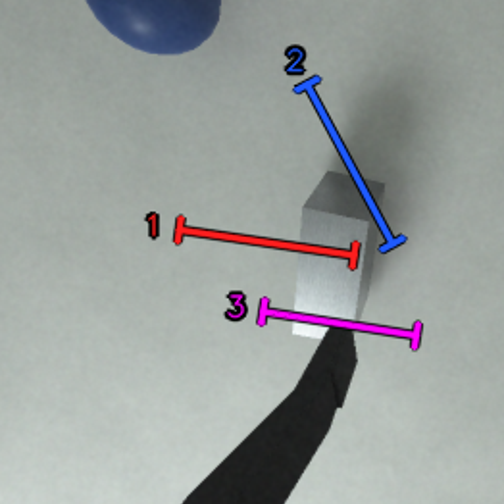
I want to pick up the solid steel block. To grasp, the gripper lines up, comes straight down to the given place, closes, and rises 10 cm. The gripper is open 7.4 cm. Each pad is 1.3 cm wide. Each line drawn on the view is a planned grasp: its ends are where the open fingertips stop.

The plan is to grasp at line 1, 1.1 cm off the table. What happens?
A finger hits the solid steel block on the way in.
